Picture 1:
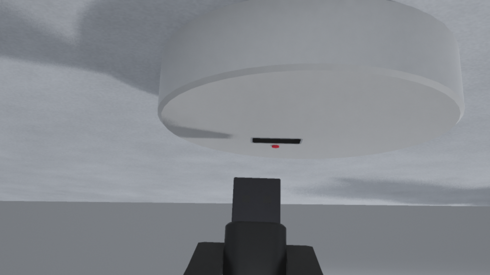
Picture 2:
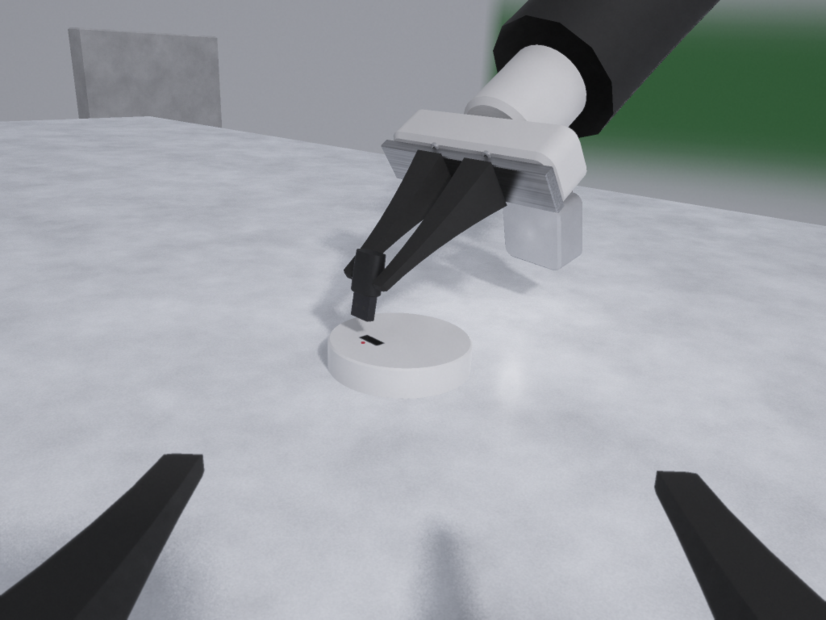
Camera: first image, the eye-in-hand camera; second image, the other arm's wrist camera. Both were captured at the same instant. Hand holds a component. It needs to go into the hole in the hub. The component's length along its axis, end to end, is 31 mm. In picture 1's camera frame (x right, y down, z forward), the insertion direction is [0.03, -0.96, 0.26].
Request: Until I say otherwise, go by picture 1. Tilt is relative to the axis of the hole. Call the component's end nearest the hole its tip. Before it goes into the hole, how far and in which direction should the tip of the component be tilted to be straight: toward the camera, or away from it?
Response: 9° toward the camera

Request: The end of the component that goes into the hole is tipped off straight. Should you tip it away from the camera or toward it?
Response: toward

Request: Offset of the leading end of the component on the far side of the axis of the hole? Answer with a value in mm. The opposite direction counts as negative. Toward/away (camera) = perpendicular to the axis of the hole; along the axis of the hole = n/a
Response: +2

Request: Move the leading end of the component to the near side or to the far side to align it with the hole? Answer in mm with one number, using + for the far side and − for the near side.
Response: -2
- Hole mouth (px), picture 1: (276, 140)
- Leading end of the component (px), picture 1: (257, 180)
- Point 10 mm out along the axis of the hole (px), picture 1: (275, 178)
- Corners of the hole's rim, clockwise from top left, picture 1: (252, 137), (301, 138), (299, 143), (252, 142)
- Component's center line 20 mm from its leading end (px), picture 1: (254, 258)
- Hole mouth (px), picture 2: (371, 340)
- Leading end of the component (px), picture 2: (362, 318)
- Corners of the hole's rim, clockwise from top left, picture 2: (359, 337), (367, 334), (384, 343), (376, 345)
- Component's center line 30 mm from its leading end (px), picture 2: (370, 254)
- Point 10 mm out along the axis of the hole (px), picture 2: (372, 320)
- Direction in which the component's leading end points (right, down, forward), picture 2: [-0.15, 0.96, 0.25]
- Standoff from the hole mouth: 10 mm
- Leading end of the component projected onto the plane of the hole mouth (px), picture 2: (361, 338)
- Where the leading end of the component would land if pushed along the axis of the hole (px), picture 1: (258, 142)
